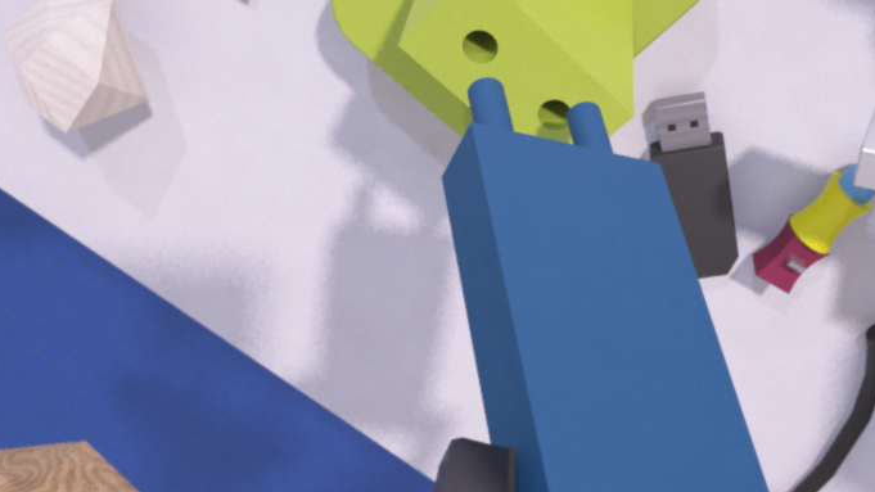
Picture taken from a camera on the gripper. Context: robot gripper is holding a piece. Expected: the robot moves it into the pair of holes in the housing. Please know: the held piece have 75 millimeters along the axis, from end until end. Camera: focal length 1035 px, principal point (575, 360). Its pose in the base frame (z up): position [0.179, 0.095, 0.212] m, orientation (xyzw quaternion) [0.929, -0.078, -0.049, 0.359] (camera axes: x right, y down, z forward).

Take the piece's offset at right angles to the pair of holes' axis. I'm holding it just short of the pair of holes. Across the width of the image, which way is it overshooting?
To the right.
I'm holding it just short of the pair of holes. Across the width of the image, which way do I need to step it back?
To the left.
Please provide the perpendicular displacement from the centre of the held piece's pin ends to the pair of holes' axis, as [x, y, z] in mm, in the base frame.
[-4.1, -2.7, 0.0]
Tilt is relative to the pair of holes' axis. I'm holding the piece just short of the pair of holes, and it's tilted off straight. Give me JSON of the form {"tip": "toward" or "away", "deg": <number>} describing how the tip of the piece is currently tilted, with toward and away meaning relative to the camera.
{"tip": "toward", "deg": 13}
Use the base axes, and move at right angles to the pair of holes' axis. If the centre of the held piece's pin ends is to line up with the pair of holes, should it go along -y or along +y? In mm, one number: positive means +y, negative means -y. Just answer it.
-2.7
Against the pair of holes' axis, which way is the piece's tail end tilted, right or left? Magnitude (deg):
right, 16°
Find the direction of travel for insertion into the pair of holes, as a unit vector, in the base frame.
[0.00, 0.00, -1.00]
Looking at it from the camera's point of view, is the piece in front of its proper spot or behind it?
front
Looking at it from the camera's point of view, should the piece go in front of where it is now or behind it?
behind
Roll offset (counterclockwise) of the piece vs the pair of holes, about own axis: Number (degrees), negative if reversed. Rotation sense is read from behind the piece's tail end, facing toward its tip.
19
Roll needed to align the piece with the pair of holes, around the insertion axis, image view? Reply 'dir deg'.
cw 19
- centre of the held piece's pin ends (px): (535, 100)
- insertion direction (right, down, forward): [0.04, -0.68, 0.74]
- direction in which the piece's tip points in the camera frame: [-0.20, -0.83, 0.52]
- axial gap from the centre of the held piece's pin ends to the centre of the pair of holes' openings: 12.3 mm
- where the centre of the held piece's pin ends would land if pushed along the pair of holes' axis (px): (540, 62)
